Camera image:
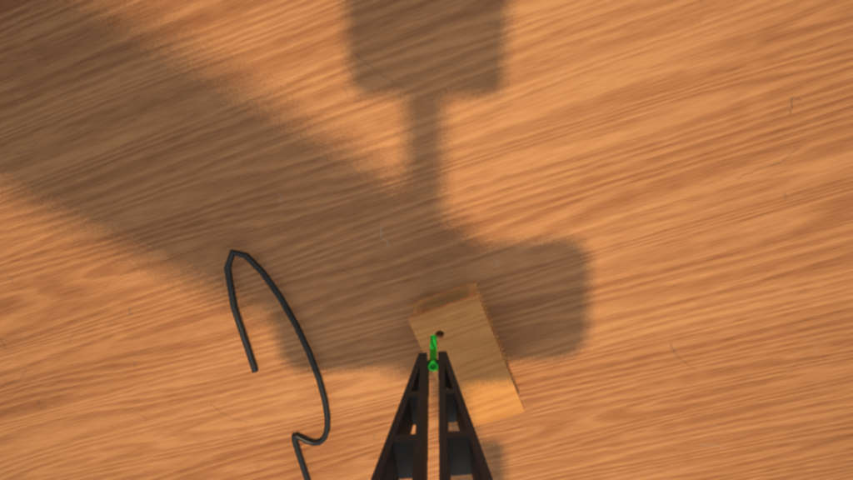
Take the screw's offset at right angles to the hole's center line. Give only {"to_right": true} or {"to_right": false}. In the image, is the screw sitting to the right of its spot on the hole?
{"to_right": false}

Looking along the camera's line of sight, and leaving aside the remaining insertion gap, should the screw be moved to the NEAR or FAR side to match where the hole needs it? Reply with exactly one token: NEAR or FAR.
FAR
